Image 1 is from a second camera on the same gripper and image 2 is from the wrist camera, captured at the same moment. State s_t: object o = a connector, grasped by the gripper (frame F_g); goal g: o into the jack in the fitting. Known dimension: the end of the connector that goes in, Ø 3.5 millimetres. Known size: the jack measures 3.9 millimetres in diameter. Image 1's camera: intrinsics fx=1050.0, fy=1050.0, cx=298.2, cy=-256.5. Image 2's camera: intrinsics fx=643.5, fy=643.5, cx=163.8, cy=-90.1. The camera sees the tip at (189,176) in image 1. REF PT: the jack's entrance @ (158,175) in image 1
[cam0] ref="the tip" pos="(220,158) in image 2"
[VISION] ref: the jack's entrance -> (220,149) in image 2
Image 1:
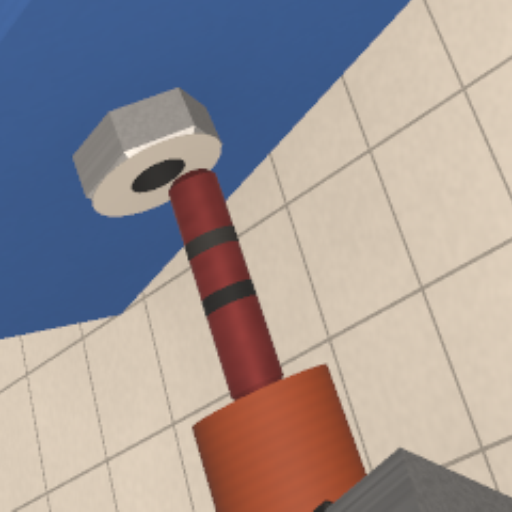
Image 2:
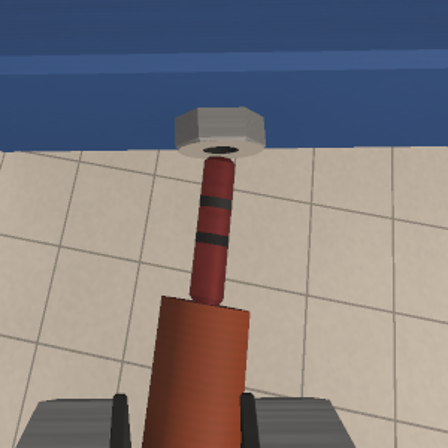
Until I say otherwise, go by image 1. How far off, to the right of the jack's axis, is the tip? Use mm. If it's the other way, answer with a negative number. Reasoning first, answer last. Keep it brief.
Tip at (189,176), jack at (158,175)
Gap along the axis ≈ 0.3 mm
Pushed straight in, it lands at (188,171)
Its miss has a component of 29.0 px to the right
Scale that way ≈ 15.06 px/mm
Offset = 29.0 / 15.06 = 1.9 mm
=> 1.9

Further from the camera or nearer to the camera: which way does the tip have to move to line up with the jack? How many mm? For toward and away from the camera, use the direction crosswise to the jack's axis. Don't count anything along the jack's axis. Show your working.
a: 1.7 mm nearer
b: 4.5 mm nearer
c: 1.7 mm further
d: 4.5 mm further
Image 1: tip at (189,176), jack at (158,175)
Image 2: tip at (220,158), jack at (220,149)
Let g be the gap along the axis, d the offset away from image 1's camera, and s the offset to the right in image 1
s ≈ 1.9 mm
In image 1 it looks 1.0 mm out along the axis: 0.92 g + 0.4 d - 0.01 s = 1.0
In image 2 it looks -0.1 mm across the axis (right is positive): -0.76 d + 0.64 s = -0.1
Solving: g = 0.4 mm, d = 1.7 mm
=> a

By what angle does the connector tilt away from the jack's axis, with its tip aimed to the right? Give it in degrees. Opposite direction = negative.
5

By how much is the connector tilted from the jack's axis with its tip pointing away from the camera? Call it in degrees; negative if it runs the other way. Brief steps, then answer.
If it were straight, the connector would be seen about 67° from end-on
It's seen about 76° from end-on
Its tail end leans 76 - 67 = 9° further from the camera, so its tip points nearer to the camera
=> -9

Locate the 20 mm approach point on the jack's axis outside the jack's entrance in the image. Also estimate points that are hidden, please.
(284,495)

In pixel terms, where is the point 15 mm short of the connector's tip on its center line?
(266,413)

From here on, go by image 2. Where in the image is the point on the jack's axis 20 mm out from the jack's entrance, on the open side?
(232,377)

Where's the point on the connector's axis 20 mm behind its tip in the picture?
(198,375)

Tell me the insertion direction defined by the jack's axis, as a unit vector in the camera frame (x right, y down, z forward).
[-0.01, -0.85, 0.53]

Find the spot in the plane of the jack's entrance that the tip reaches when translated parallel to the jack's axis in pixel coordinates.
(220,154)

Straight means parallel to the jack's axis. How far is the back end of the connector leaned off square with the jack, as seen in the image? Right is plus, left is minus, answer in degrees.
-9°

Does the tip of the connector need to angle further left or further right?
Further left

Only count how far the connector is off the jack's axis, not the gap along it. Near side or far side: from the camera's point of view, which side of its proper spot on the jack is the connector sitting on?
Far side

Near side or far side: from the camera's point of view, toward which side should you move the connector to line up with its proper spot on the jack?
Near side
